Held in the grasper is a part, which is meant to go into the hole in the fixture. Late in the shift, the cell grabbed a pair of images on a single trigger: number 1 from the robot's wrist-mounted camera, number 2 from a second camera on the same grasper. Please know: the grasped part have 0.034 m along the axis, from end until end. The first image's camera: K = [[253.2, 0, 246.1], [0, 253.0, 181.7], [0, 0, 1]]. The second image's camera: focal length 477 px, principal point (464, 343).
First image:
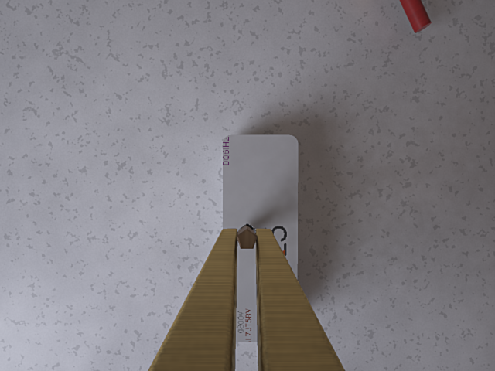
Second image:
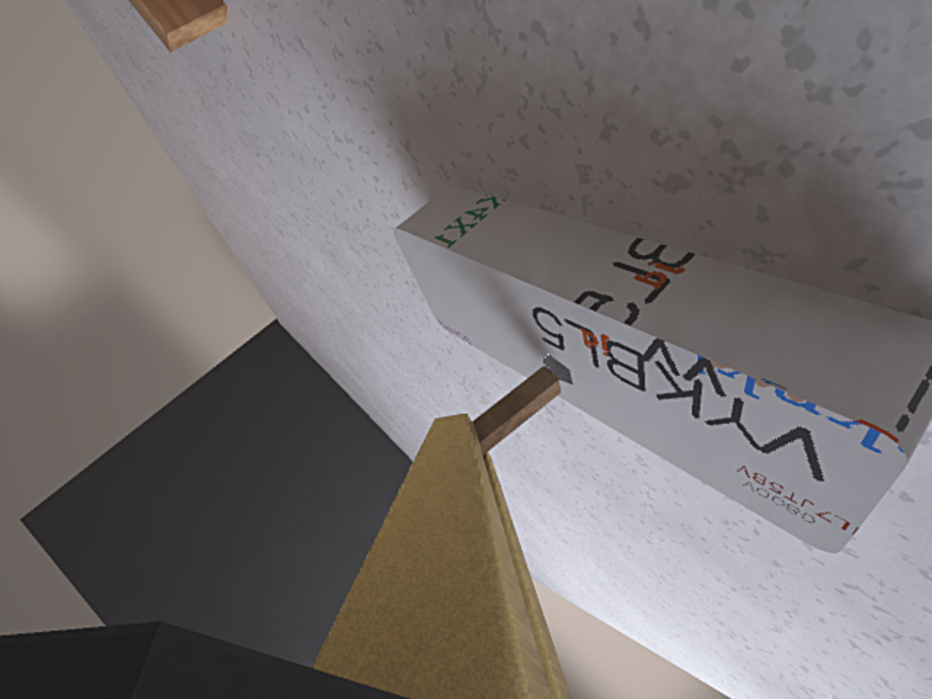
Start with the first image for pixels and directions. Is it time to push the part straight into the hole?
Not yet. Swing the part's back end 9° down in the image, pivoting on its leading end. Move the part 1 mm right. Then push it straight in.
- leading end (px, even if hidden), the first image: (245, 233)
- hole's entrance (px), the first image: (247, 232)
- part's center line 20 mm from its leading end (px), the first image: (246, 236)
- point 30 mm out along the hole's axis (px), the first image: (248, 251)
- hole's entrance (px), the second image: (557, 369)
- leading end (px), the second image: (551, 377)
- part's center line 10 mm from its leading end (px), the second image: (514, 406)
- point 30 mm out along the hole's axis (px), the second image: (457, 476)
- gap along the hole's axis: 2 mm
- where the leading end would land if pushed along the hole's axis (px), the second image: (557, 371)
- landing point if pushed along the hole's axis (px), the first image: (245, 232)
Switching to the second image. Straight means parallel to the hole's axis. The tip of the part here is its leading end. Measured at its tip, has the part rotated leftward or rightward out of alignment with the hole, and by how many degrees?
Rightward, 8°
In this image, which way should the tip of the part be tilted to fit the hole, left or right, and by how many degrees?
Left, 8 degrees
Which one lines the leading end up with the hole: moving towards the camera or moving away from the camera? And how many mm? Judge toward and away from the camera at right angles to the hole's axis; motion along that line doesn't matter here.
1 mm towards
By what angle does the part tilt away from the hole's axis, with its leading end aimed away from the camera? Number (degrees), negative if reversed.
-4
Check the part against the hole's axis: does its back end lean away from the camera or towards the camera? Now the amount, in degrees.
4° away
